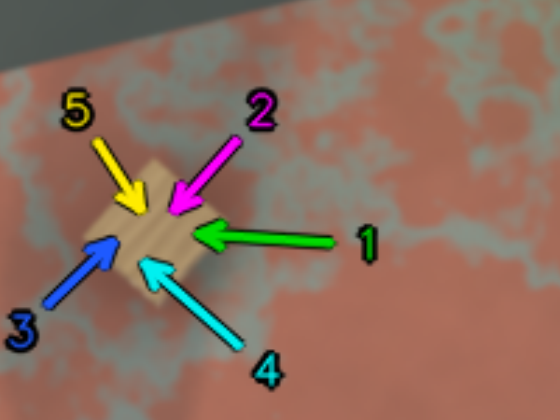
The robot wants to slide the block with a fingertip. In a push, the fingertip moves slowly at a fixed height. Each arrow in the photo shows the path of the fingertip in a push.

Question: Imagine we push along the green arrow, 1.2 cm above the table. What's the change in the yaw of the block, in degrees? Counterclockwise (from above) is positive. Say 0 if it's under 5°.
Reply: 9
